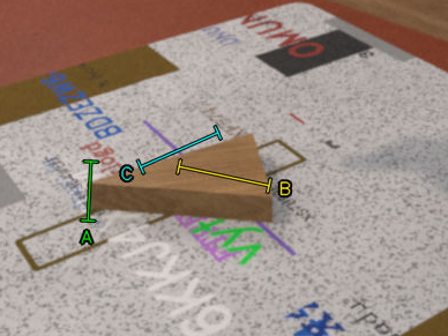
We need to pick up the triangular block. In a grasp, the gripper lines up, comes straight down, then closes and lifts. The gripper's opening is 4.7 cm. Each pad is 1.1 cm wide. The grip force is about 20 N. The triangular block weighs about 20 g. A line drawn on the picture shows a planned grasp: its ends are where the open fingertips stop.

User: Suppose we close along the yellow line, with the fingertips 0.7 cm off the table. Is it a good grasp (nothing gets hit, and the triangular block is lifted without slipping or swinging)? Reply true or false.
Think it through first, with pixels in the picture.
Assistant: Open fingertips: (179, 166) and (268, 185)
Way in: a finger hits the triangular block at (170, 158).
Answer: false
